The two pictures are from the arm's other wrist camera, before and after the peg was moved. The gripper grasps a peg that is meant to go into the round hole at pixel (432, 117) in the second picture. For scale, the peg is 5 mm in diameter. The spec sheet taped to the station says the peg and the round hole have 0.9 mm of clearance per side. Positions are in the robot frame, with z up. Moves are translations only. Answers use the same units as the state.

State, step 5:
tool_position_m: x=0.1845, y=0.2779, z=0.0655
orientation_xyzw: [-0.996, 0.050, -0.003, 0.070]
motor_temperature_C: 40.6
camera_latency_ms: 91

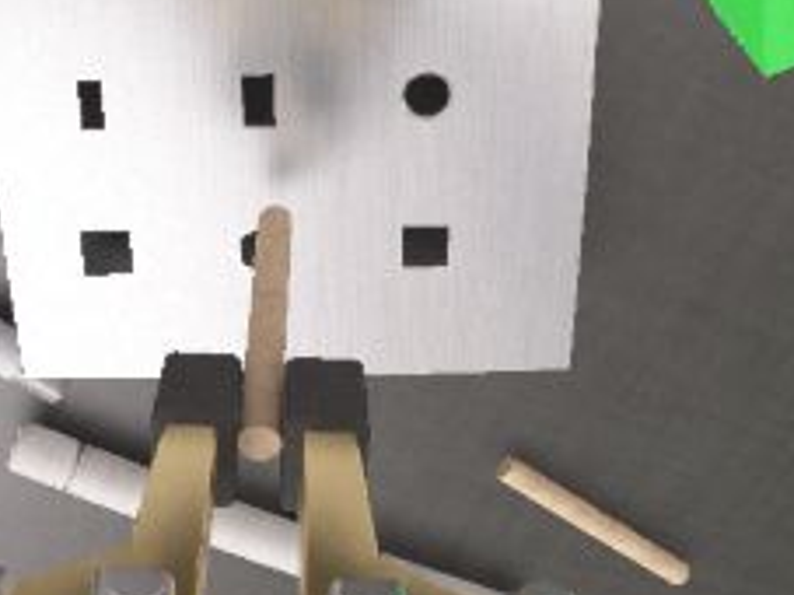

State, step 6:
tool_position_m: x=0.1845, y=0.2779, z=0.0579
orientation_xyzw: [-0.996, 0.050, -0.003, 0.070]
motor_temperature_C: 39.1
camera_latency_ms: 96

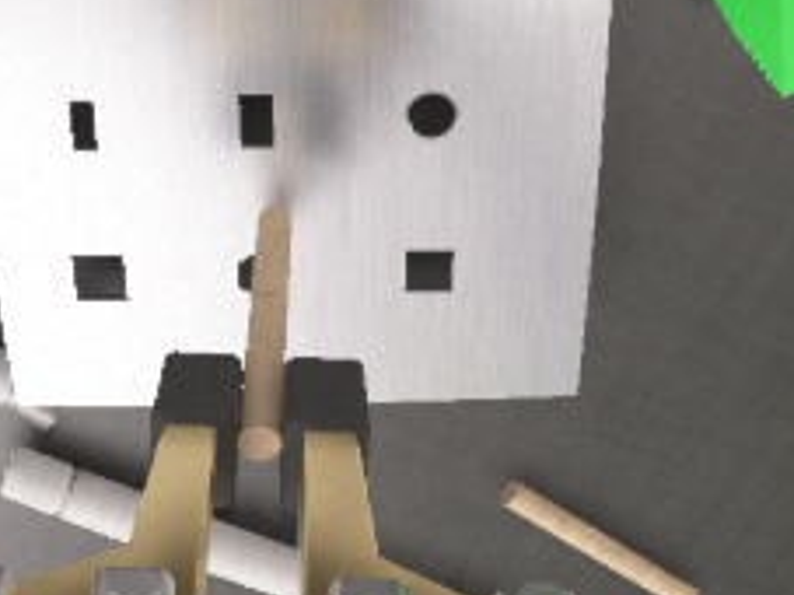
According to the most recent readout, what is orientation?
[-0.996, 0.050, -0.003, 0.070]
